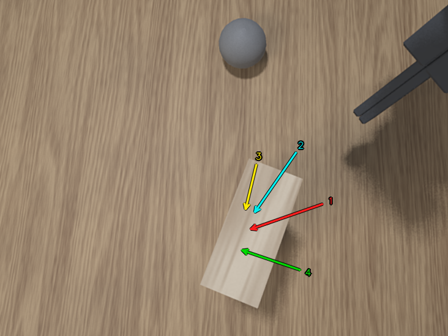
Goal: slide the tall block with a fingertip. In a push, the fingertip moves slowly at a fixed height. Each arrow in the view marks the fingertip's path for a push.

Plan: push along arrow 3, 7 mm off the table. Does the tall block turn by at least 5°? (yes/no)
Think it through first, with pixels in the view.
The push goes from (256, 164) to (245, 208).
In the view, it goes mostly down.
The center of mass is at (244, 230).
The push's line passes through the center of mass.
Pushing down, through the center of mass, slides it with almost no turn.
Answer: no
